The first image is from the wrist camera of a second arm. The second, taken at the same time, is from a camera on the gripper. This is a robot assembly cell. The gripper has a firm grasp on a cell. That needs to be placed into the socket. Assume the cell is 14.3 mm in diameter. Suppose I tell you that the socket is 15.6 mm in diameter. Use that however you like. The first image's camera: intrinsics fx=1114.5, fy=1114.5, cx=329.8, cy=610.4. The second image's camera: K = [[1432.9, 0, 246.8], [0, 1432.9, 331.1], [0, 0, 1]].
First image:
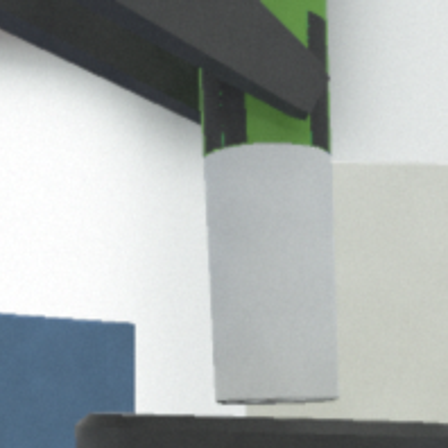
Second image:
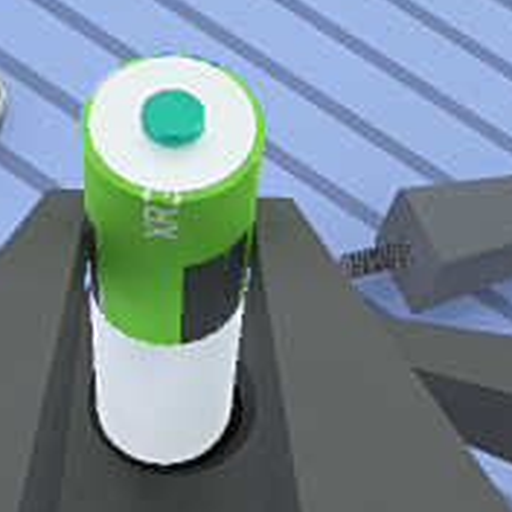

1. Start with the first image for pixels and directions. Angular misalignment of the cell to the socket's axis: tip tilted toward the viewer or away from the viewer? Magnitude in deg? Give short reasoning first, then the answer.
If it were straight, the cell would be seen about 90° from end-on
It's seen about 91° from end-on
Its tail end leans 91 - 90 = 1° away from the viewer, so its tip points toward the viewer
Answer: 1° toward
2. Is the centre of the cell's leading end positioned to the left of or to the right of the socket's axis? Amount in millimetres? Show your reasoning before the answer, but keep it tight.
Tip at (277, 403), socket at (291, 418)
Gap along the axis ≈ 1.7 mm
Pushed straight in, it lands at (277, 417)
Its miss has a component of 14.8 px to the left
Scale that way ≈ 8.7 px/mm
Offset = 14.8 / 8.7 = 1.7 mm
Answer: 1.7 mm left
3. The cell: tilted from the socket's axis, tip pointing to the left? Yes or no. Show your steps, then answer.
Tip at (277, 403)
30 mm back along its center line: (266, 127)
If it were straight, that would be at (282, 126)
The difference has a component of 16.6 px to the left
At about 9.06 px/mm, that's 16.6 / 9.06 = 1.8 mm
Its tail end leans asin(1.8 / 30) = 3° that way, so its tip points to the right
Answer: No
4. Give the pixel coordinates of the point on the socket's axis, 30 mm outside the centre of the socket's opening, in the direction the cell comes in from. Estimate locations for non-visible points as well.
(298, 141)
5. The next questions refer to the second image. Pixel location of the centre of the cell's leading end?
(164, 403)
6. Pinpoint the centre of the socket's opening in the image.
(173, 399)
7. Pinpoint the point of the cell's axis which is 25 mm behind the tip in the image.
(167, 286)
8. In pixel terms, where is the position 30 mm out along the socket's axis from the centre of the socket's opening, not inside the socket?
(188, 239)
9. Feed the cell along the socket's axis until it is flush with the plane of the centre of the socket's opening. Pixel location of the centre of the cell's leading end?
(163, 411)
